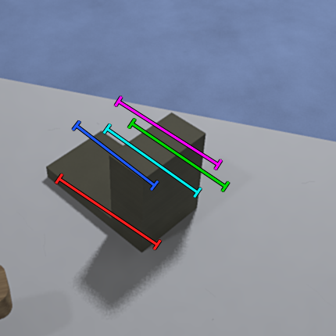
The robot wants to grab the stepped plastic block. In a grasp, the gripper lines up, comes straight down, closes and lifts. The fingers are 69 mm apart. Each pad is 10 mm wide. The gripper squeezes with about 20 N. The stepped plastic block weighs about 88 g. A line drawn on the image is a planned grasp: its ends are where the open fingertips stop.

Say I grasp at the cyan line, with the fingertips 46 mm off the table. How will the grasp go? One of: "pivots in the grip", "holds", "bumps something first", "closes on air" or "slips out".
holds
